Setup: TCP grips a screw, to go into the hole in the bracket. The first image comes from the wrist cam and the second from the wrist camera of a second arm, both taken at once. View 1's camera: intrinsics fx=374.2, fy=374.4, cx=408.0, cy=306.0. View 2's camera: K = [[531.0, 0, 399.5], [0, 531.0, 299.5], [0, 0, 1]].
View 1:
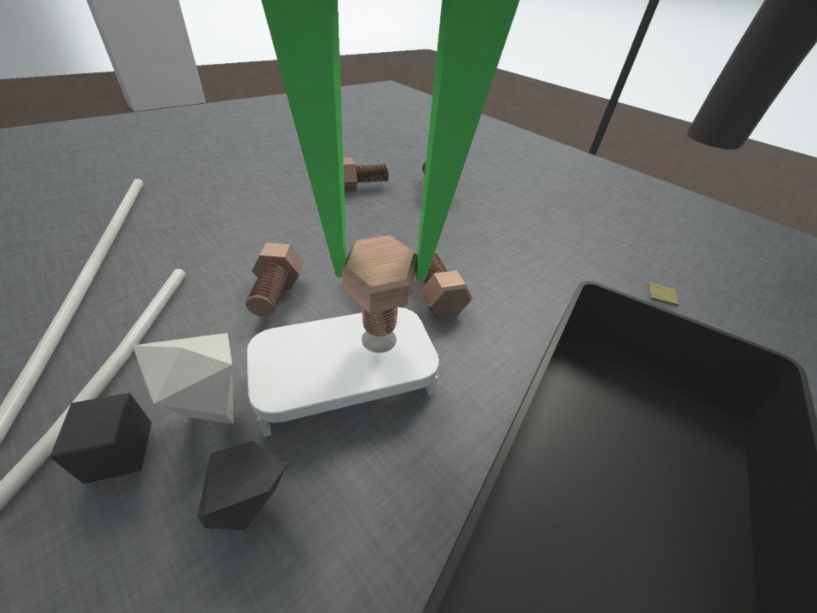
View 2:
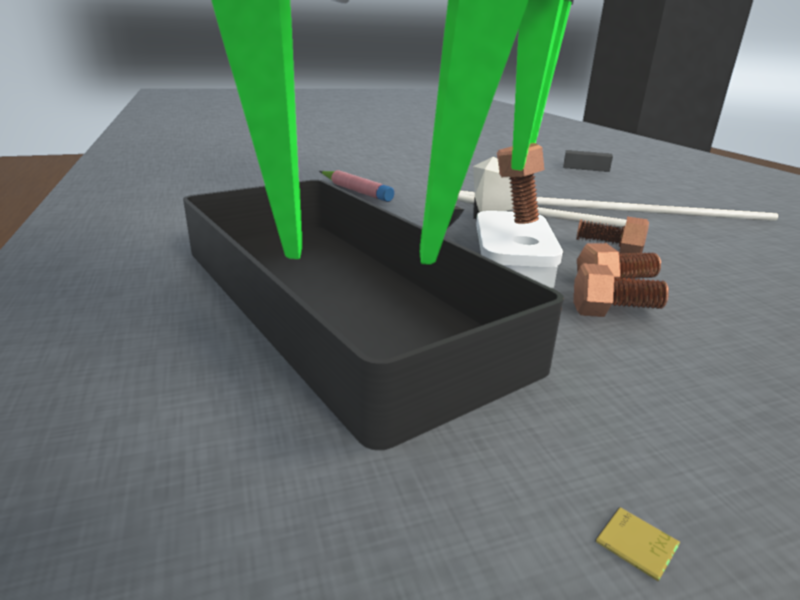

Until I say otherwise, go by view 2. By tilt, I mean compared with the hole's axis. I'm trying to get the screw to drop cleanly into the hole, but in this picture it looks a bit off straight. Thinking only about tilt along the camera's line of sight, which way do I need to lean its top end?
Toward the camera

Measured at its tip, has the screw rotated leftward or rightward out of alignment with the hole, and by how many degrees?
Rightward, 14°

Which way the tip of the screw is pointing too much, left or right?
It points too much to the right.

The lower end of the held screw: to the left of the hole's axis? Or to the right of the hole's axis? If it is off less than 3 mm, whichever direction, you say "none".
none

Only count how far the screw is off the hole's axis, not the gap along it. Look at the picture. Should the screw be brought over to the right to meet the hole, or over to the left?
right
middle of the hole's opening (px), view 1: (379, 339)
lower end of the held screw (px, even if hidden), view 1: (379, 322)
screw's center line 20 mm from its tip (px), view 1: (380, 298)
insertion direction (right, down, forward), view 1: [-0.08, 0.73, 0.68]
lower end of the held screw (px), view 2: (526, 221)
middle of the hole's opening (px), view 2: (525, 240)
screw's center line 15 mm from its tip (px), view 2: (524, 197)
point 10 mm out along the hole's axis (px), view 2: (527, 225)
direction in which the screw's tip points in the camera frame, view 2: [0.19, 0.92, 0.35]
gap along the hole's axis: 12.6 mm
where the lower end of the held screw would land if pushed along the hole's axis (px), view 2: (523, 240)
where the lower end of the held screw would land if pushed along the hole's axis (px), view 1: (379, 340)
